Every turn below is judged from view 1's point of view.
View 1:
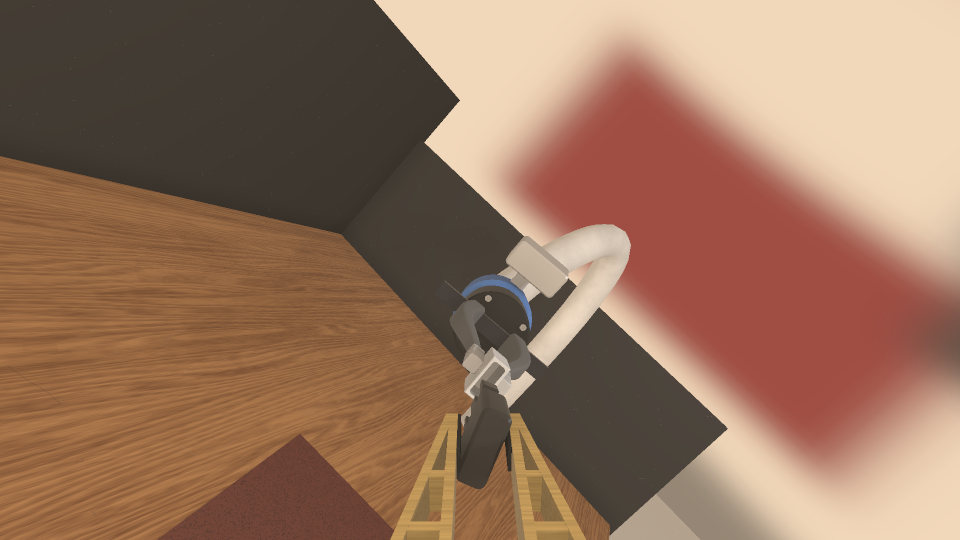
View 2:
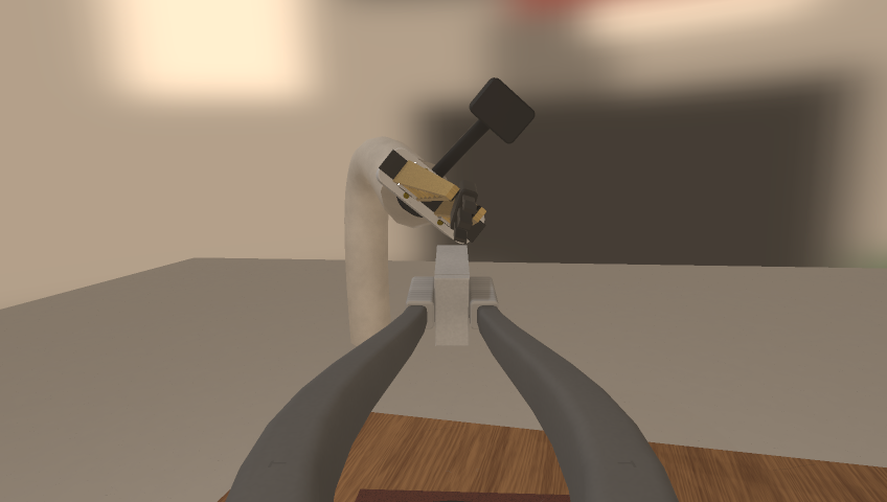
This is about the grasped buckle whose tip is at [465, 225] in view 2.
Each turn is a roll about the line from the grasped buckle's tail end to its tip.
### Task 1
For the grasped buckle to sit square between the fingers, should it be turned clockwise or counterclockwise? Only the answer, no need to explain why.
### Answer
Counterclockwise
